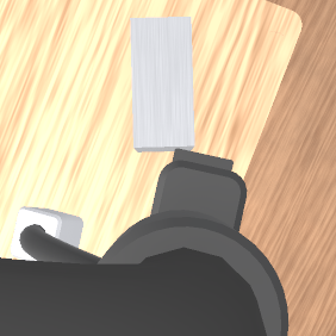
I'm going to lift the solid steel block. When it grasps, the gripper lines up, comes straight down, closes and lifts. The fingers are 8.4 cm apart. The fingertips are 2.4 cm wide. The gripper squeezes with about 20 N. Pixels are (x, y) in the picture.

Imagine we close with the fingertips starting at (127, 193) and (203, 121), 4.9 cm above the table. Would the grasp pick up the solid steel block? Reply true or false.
false
